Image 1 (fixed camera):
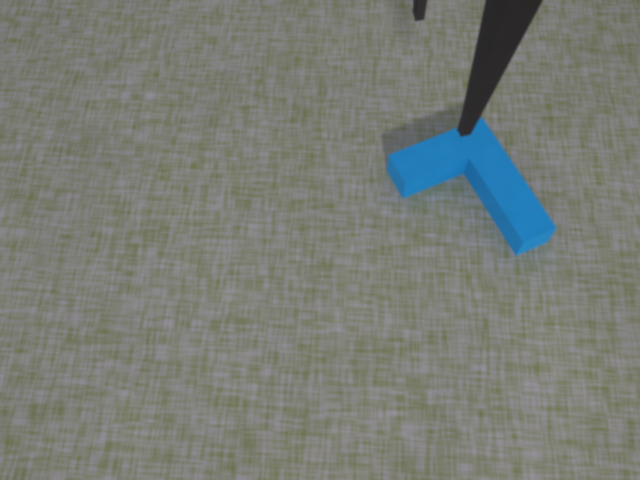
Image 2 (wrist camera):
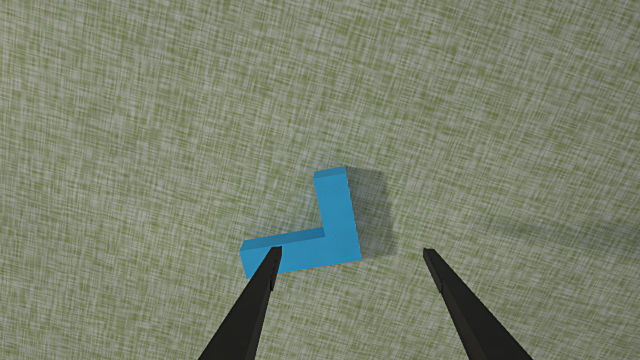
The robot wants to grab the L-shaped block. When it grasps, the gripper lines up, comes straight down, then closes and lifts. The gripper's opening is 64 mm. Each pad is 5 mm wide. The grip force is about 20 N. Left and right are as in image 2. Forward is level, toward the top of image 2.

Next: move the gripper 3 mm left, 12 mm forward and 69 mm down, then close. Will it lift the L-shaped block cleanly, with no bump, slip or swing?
Yes.

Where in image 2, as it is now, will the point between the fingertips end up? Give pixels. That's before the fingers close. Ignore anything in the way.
(341, 181)

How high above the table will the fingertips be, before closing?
7 mm

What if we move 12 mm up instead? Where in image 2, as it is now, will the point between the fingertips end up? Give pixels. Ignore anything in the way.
(353, 263)

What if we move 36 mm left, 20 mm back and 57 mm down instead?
(286, 236)

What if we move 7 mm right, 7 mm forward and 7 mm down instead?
(367, 230)

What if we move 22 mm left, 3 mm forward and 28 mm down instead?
(307, 220)
